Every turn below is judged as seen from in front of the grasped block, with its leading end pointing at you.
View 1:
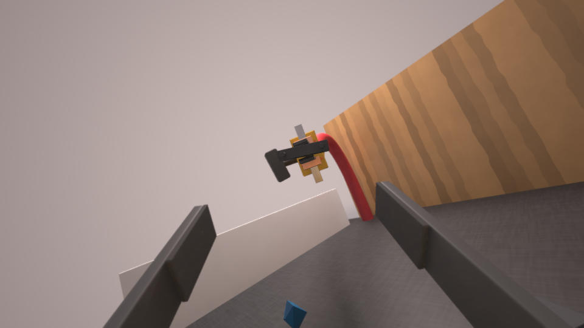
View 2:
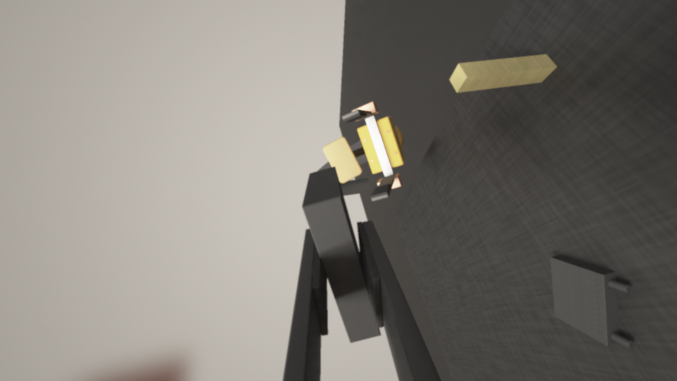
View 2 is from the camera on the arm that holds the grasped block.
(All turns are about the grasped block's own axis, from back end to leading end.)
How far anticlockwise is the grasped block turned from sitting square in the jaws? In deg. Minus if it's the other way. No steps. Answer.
-9
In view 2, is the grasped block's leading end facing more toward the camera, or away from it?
Away
